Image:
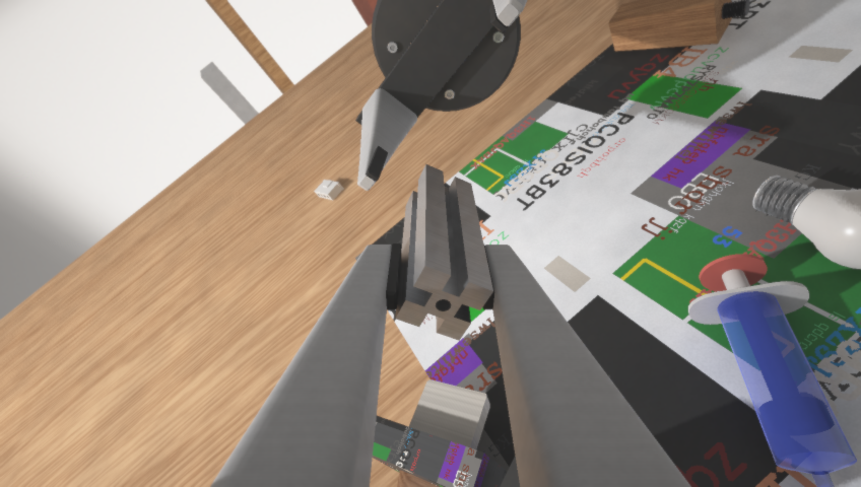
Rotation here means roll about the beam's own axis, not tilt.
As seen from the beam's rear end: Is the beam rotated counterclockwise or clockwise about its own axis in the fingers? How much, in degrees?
25 degrees clockwise
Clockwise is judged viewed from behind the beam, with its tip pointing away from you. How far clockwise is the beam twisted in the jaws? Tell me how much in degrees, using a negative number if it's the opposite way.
+25
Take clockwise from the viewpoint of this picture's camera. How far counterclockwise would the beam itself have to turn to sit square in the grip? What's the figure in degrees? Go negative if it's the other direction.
+25
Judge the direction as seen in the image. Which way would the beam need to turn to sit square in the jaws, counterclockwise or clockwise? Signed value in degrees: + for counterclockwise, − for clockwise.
+25
